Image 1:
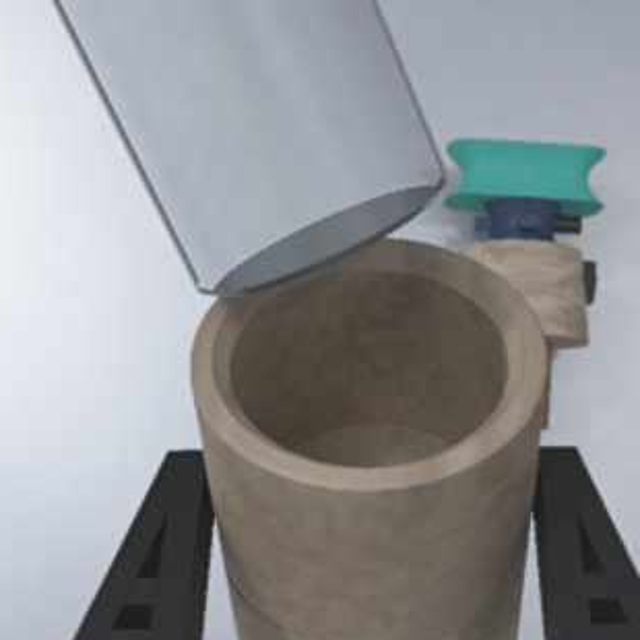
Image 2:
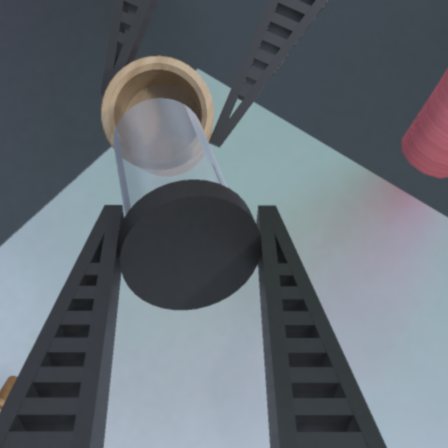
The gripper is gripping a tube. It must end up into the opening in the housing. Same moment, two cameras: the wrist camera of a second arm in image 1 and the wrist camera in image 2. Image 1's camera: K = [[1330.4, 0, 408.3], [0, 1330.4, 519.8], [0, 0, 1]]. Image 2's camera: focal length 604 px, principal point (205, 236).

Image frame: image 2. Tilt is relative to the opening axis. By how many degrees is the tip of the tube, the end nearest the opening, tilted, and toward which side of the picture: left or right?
11° to the left
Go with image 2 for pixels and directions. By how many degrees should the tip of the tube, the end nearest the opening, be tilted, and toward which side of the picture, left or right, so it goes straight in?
11° to the right
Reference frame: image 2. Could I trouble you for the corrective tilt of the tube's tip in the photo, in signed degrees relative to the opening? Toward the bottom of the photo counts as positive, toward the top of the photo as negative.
+32°
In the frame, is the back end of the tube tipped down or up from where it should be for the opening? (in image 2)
down
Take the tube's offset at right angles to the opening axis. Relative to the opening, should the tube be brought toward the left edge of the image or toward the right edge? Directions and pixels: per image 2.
It should be brought toward the left edge.
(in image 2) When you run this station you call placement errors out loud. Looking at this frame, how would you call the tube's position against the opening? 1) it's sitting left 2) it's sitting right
2
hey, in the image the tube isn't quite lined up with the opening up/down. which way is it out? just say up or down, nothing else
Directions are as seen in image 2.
down
